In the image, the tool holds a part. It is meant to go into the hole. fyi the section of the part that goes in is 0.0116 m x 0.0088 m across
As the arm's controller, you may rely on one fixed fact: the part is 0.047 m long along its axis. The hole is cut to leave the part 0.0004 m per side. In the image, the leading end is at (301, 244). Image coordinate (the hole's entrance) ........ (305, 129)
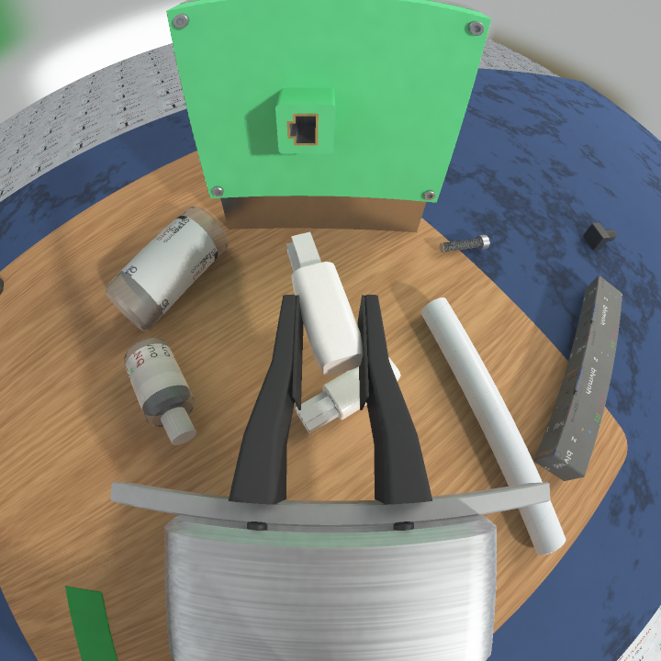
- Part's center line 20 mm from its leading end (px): (317, 289)
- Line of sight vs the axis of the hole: 29 degrees
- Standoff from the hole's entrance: 36.7 mm
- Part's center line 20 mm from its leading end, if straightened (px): (298, 290)
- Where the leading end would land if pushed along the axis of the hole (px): (306, 181)

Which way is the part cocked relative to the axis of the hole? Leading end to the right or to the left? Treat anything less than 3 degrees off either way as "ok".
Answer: Left

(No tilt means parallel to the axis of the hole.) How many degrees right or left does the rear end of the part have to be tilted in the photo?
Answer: 17° left.

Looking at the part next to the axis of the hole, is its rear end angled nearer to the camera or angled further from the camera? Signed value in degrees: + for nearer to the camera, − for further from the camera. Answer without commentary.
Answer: -1

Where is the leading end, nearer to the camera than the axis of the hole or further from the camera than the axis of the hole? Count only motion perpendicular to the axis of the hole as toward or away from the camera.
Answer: Further

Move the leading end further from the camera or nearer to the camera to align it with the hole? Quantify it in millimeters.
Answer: 25.5 mm nearer
